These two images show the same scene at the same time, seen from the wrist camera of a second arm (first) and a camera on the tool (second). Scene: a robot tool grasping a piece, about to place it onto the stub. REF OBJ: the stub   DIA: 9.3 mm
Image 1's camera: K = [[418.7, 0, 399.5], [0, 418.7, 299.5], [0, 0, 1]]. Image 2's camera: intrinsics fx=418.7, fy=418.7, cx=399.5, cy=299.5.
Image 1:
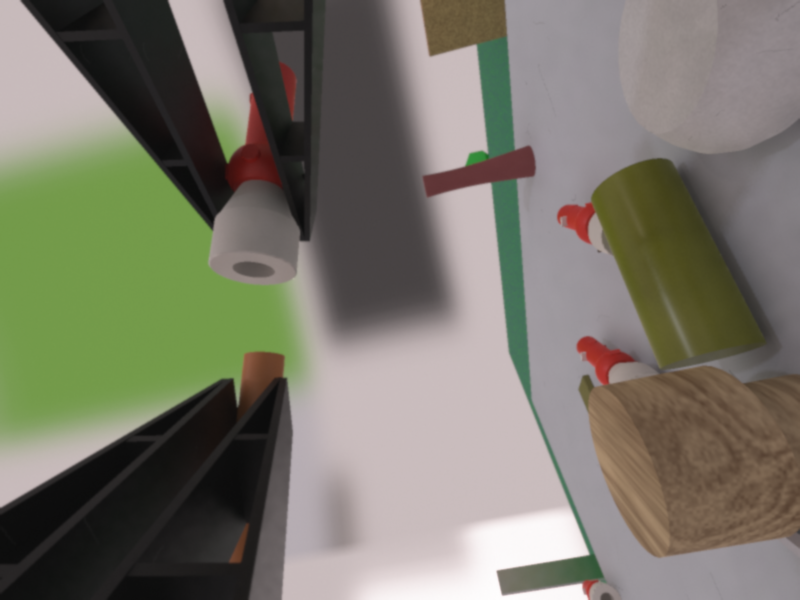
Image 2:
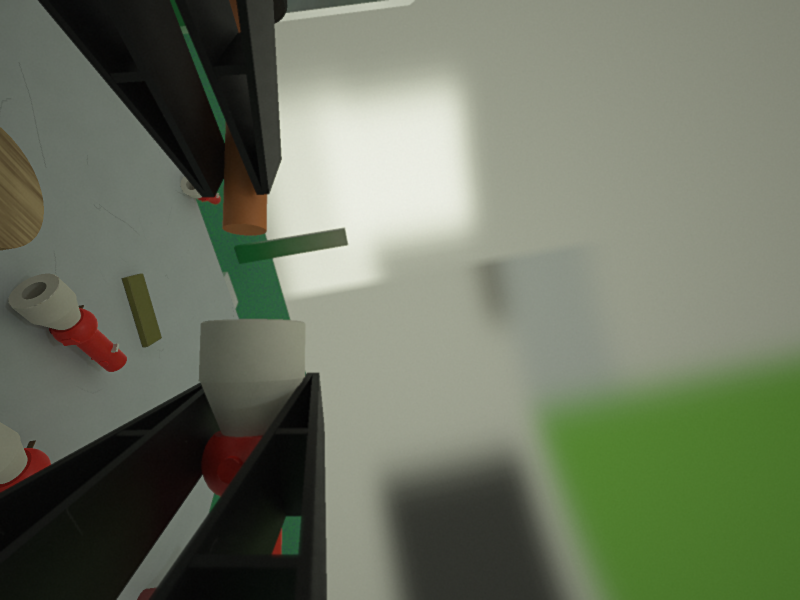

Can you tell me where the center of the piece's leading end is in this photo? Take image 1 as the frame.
[253, 270]

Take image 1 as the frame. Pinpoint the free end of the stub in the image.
[264, 355]

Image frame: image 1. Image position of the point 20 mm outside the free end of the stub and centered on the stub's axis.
[272, 278]

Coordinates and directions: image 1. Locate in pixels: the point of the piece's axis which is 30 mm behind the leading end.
[265, 168]

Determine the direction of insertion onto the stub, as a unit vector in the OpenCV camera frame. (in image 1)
[0.01, 0.94, -0.33]

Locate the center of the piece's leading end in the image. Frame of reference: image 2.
[255, 322]

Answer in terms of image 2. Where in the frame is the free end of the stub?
[245, 229]

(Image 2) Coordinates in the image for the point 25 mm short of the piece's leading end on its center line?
[252, 444]

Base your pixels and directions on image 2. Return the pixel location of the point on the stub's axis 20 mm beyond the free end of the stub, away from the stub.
[243, 318]

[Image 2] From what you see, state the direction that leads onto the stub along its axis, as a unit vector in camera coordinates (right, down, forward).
[-0.02, -0.99, 0.12]

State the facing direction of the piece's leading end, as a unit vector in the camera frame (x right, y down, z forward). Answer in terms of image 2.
[-0.02, -0.99, 0.12]

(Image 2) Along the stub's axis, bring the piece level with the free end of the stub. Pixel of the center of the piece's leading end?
[256, 225]

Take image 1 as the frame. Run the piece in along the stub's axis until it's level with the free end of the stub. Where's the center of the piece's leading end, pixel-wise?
[244, 353]

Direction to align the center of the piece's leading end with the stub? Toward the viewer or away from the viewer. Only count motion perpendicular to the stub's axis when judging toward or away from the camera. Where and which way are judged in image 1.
away

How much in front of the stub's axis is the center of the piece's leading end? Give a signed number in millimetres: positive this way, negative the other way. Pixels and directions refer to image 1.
+1

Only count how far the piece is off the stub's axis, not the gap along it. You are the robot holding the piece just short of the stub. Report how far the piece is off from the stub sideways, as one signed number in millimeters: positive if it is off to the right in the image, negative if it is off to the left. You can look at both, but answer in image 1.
-5 mm
